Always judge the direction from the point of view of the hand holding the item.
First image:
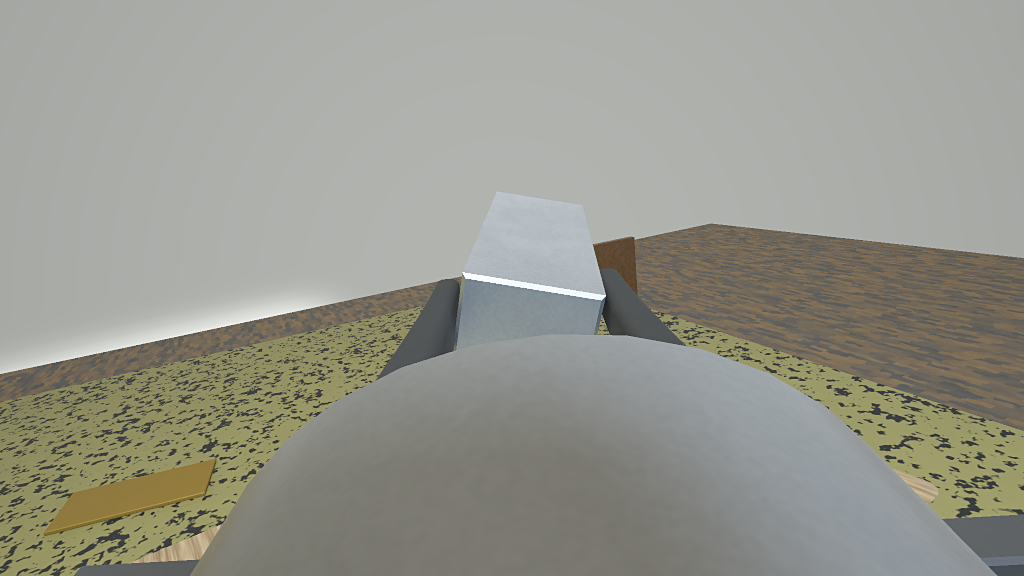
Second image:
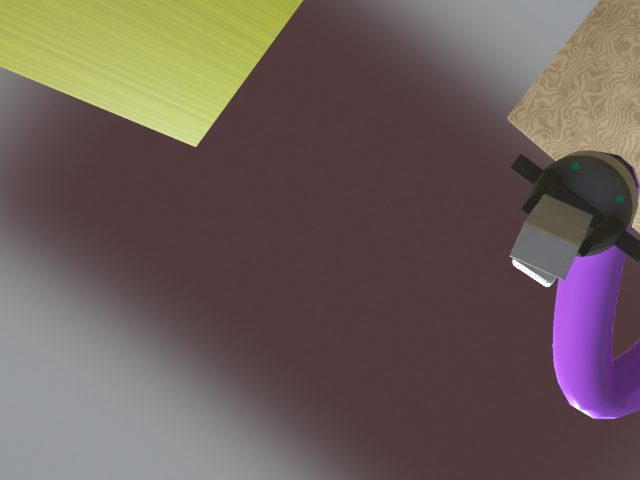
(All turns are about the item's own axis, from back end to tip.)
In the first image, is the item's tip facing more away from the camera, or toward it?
Away
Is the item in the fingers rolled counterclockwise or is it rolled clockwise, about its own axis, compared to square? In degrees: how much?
12° clockwise
